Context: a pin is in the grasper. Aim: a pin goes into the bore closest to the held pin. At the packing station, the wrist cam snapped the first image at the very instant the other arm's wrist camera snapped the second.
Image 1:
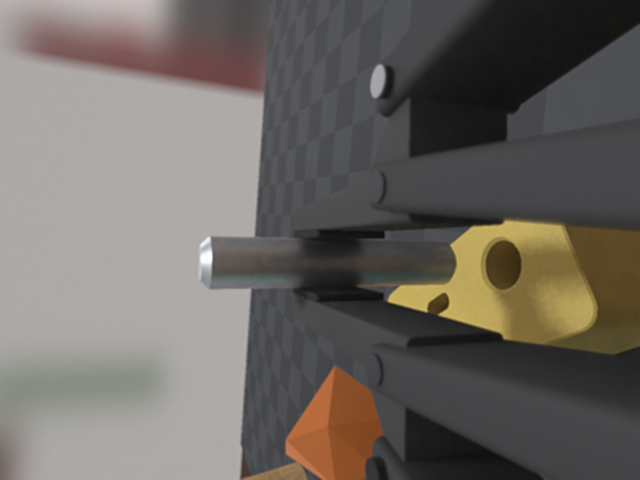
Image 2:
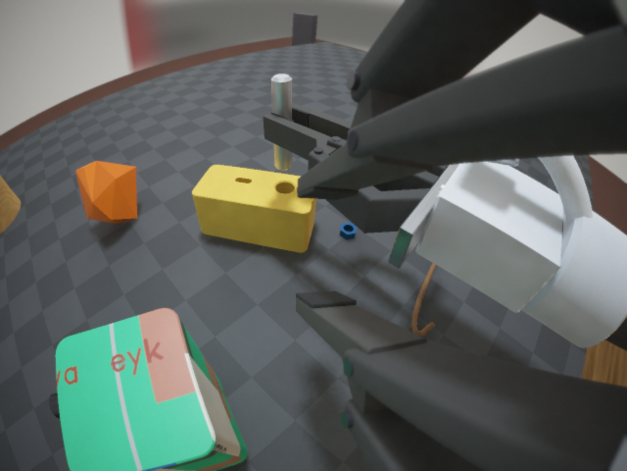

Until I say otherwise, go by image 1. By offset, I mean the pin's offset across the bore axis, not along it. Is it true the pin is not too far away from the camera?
No
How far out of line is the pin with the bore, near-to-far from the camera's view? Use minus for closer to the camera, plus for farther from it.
+1.4 mm
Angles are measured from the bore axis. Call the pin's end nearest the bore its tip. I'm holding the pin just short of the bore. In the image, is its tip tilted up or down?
Up
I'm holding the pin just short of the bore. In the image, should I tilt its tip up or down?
Down
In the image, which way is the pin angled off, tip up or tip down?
Tip up
